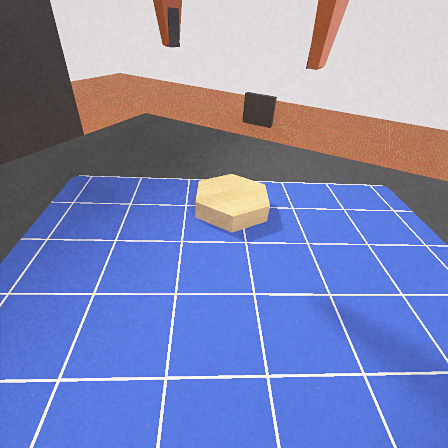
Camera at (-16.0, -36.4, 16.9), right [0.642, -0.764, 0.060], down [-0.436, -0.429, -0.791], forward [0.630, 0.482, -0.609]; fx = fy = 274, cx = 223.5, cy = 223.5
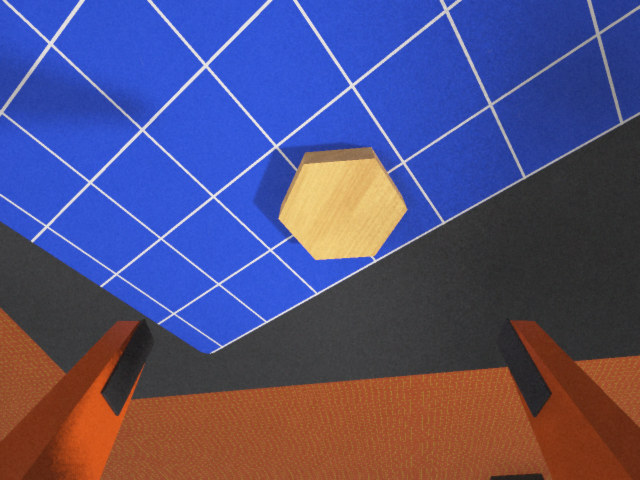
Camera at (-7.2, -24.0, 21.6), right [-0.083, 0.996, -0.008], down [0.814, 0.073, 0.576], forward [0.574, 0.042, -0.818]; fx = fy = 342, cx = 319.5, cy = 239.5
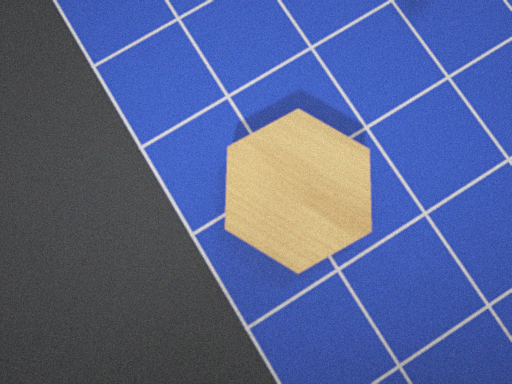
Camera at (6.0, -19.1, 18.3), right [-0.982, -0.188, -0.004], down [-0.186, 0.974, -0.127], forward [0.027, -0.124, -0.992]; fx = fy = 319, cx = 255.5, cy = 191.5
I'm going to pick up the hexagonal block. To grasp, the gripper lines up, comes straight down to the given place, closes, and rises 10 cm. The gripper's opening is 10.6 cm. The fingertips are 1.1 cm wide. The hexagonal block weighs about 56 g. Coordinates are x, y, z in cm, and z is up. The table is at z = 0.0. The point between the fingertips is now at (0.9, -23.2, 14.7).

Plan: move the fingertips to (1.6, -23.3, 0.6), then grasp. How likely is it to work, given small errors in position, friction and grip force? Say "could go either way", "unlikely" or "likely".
could go either way
